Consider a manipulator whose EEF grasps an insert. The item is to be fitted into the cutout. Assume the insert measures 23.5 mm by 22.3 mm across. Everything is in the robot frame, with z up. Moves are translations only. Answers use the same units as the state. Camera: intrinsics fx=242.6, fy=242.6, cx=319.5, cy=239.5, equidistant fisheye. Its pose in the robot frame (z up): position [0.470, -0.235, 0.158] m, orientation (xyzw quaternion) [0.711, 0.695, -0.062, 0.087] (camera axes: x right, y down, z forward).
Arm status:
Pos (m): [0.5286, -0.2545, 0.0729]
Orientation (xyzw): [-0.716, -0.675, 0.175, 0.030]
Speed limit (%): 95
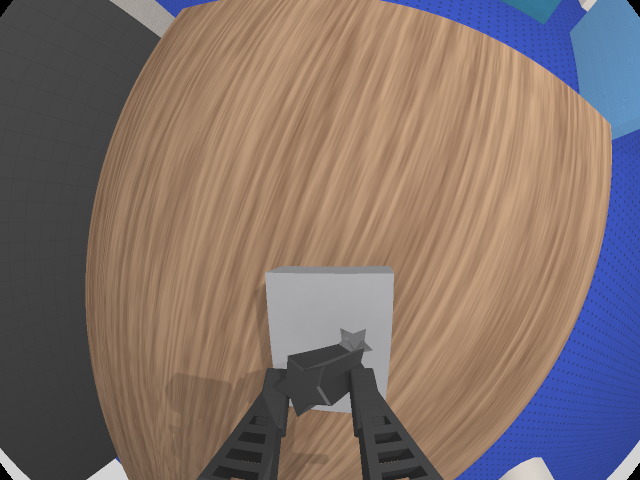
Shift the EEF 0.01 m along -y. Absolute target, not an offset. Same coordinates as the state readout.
[0.5286, -0.2645, 0.0729]
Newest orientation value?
[-0.716, -0.675, 0.175, 0.030]
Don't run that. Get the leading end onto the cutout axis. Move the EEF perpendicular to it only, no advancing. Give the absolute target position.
[0.5243, -0.2539, 0.0729]
